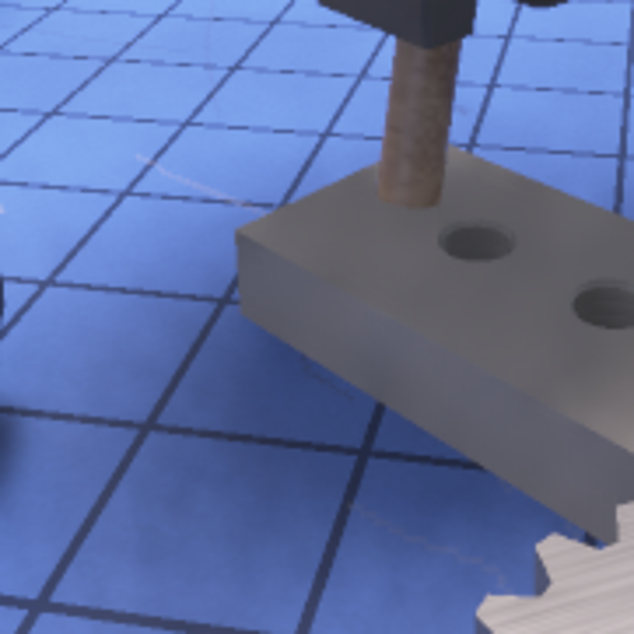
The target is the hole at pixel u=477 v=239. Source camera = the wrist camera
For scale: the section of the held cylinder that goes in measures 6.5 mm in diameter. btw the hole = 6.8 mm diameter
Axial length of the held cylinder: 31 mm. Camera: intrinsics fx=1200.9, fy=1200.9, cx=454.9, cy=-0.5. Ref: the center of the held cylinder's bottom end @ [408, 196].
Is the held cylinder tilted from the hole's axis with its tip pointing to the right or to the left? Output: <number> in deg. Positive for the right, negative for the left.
-8
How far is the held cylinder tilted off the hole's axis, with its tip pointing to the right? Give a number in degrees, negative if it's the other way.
-8
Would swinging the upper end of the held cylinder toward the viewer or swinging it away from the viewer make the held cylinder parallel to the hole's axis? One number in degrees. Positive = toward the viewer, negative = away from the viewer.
11
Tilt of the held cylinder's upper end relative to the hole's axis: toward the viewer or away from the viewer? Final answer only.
away
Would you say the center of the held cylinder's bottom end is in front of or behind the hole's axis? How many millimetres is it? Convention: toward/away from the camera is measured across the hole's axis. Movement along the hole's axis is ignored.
2.8 mm behind
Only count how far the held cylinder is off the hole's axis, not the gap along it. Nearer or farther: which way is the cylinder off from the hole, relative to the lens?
Farther
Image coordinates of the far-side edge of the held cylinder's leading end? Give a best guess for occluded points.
[408, 186]
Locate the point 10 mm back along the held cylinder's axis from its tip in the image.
[421, 99]
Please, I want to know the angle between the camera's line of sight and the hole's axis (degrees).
59
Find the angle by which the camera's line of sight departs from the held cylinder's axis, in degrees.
71
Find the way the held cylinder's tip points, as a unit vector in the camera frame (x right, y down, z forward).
[-0.13, 0.98, 0.16]
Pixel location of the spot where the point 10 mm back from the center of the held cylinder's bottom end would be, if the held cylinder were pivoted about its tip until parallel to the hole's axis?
[406, 104]
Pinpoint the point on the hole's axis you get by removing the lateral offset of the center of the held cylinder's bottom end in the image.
[477, 210]
